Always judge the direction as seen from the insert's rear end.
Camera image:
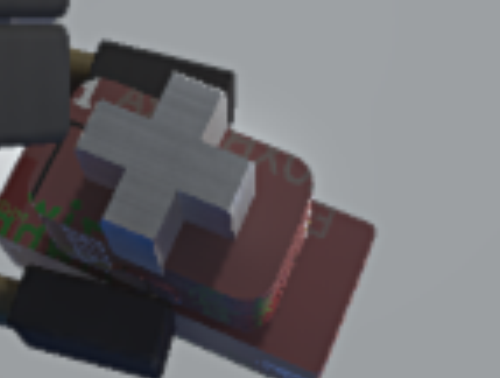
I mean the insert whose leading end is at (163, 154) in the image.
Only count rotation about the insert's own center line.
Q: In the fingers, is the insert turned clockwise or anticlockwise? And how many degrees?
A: anticlockwise, 9°
